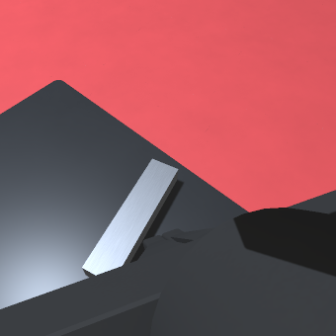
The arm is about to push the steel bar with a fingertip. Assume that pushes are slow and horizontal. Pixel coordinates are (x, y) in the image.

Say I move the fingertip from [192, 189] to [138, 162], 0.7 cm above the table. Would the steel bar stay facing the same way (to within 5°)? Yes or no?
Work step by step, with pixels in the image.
In the image, it goes mostly left.
The center of mass is at [134, 218].
The push's line passes above the center of mass.
Pushing left, above the center of mass, turns it counterclockwise.
Answer: No
